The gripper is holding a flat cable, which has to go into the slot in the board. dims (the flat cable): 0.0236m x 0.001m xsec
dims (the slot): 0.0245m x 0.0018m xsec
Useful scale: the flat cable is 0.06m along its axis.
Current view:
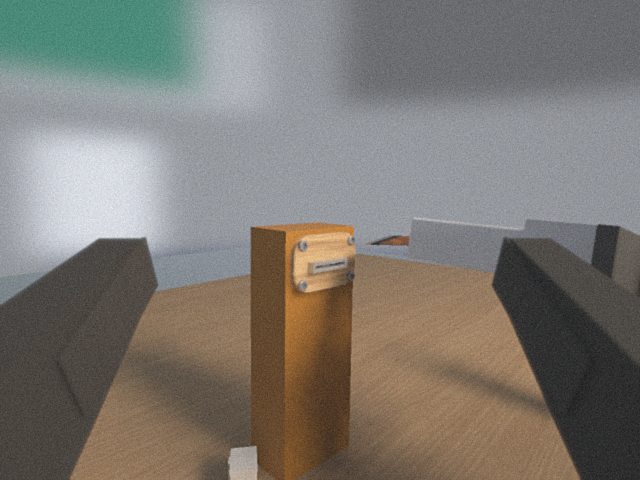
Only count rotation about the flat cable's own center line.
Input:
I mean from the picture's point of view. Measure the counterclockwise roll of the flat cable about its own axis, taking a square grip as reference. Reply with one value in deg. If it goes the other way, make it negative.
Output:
16

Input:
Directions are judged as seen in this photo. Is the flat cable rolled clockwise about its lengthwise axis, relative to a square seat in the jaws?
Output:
No

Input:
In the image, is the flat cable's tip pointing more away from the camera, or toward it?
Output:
Away
